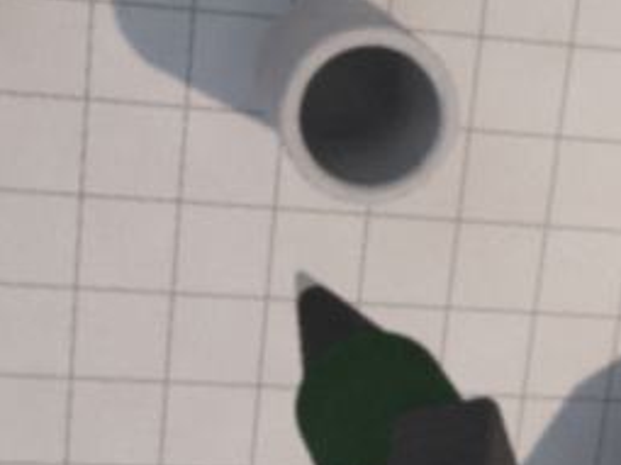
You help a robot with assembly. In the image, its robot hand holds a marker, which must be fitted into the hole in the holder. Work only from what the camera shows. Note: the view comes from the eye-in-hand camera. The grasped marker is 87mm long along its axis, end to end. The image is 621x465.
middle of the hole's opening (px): (371, 117)
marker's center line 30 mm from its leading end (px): (364, 390)
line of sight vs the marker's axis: 23 deg
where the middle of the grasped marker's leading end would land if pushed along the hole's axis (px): (275, 218)

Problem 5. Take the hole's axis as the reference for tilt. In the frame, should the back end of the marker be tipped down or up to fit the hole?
up

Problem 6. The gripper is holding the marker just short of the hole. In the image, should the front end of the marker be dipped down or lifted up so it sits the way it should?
down

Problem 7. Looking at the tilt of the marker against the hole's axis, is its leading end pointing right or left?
left

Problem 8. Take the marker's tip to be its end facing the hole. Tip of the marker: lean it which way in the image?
Right

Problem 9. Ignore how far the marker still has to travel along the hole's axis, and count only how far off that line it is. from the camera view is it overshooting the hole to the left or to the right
to the left

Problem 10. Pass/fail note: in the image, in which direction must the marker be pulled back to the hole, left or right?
Right

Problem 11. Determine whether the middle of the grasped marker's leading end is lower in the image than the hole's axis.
yes

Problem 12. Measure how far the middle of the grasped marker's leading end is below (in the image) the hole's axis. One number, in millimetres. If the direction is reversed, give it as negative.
11.7
